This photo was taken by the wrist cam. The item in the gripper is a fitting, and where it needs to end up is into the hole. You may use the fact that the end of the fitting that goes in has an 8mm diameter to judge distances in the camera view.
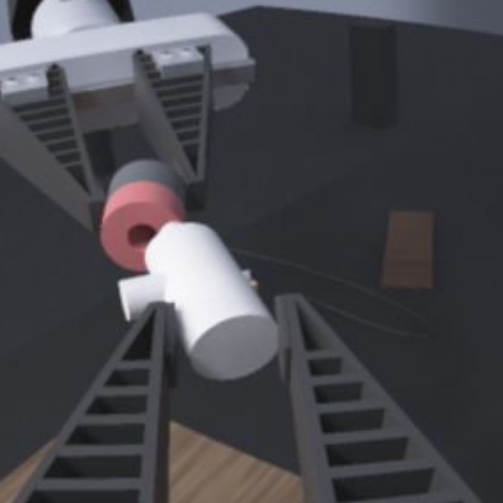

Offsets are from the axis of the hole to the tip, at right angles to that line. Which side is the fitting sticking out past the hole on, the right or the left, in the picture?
right
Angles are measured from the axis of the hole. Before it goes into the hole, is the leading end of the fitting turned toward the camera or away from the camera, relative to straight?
away
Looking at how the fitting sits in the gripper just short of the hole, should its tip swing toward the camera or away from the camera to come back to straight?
Its tip should swing 7° toward the camera.
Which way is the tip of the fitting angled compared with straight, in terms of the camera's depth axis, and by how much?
Away from the camera, 7°
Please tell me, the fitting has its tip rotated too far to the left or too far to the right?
Too far to the left.
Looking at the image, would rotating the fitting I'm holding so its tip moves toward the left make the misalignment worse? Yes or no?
Yes
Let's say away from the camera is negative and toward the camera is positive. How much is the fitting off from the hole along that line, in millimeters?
+5.0 mm
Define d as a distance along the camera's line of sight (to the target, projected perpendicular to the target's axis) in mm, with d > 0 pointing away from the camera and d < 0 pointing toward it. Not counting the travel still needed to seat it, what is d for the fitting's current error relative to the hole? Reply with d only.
-5.0
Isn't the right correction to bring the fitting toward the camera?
No
